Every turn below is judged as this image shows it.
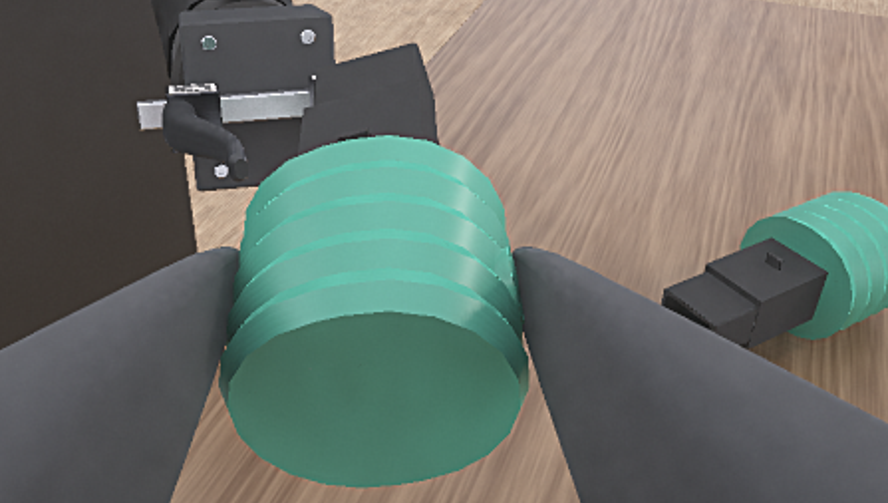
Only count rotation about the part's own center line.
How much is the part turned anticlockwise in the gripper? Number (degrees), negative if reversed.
17

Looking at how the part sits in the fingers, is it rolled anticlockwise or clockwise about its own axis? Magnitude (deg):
Anticlockwise, 17 deg
